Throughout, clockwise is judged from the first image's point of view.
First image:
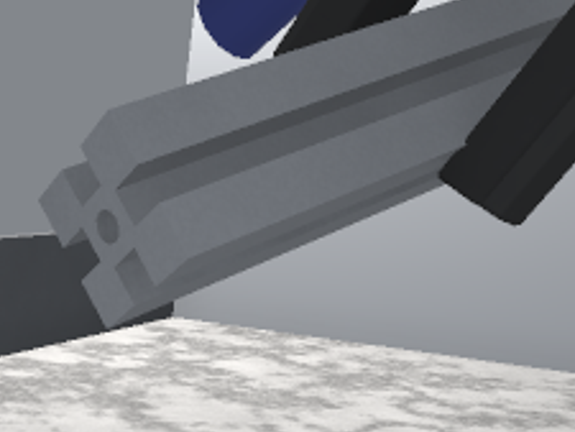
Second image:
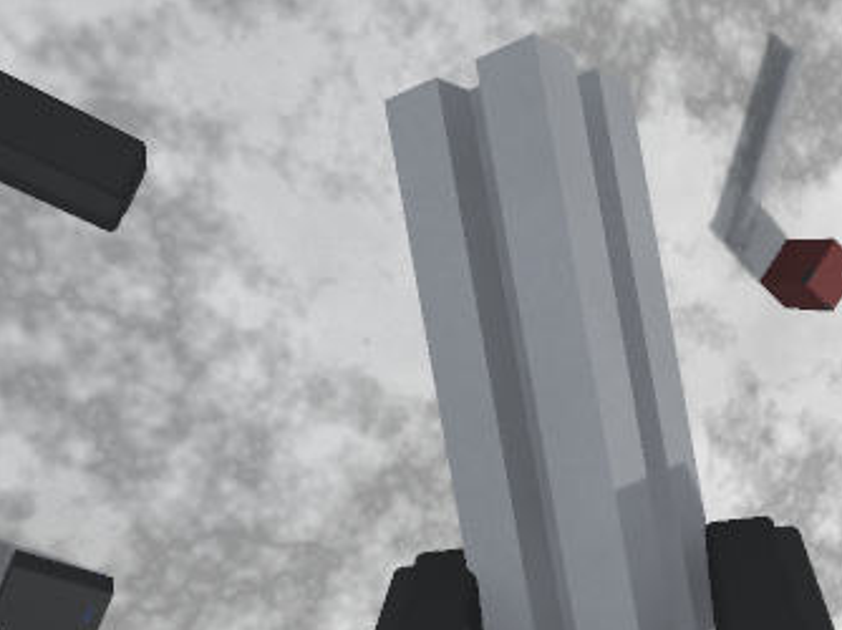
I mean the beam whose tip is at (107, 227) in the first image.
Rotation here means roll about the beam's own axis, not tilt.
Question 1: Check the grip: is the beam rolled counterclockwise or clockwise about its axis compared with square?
clockwise
